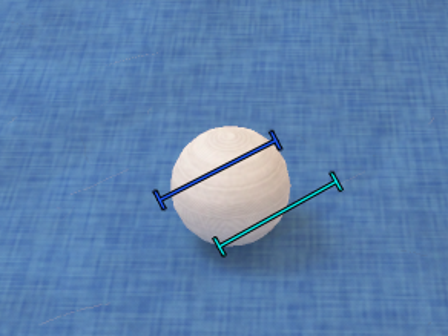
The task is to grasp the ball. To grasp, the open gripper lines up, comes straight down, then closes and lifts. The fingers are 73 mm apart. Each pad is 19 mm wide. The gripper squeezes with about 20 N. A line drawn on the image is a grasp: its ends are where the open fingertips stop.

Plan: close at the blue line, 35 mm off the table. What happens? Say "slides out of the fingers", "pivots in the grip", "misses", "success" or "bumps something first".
success
